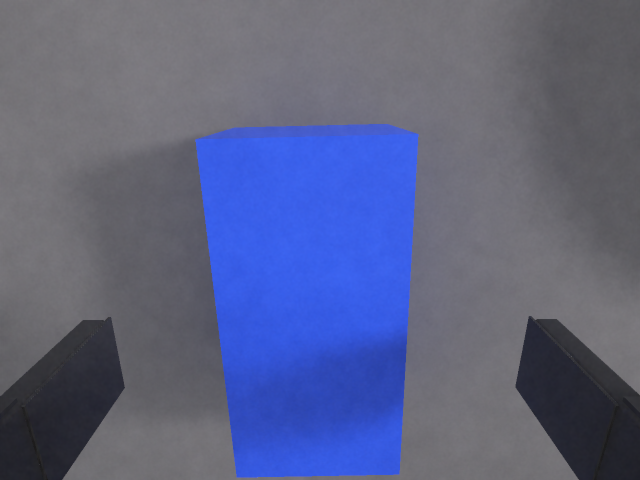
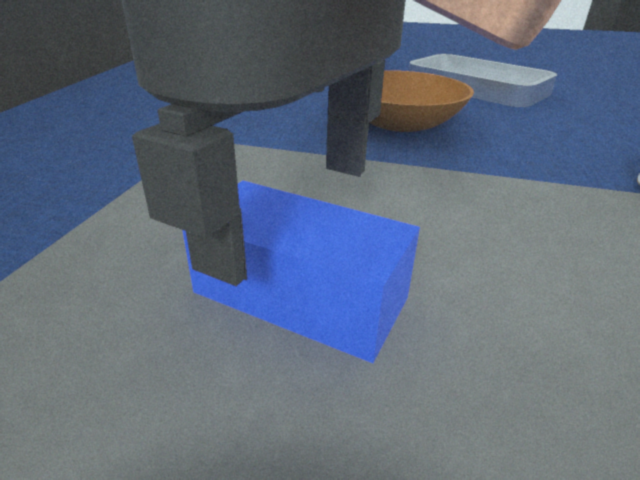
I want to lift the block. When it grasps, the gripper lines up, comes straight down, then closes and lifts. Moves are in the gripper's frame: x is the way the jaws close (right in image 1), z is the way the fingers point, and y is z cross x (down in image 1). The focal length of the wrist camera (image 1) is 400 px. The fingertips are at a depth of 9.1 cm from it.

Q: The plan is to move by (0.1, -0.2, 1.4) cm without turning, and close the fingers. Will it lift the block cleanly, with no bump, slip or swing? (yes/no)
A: yes
